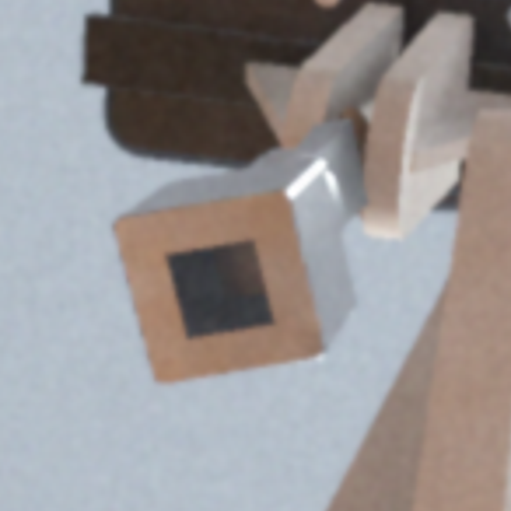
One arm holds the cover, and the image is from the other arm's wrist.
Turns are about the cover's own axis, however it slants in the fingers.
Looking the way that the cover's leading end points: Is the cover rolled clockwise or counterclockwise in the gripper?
Clockwise

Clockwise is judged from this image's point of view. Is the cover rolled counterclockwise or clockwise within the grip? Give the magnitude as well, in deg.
17 degrees counterclockwise

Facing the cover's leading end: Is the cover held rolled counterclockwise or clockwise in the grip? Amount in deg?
17 degrees counterclockwise

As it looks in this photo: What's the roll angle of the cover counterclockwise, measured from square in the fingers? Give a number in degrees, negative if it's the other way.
17
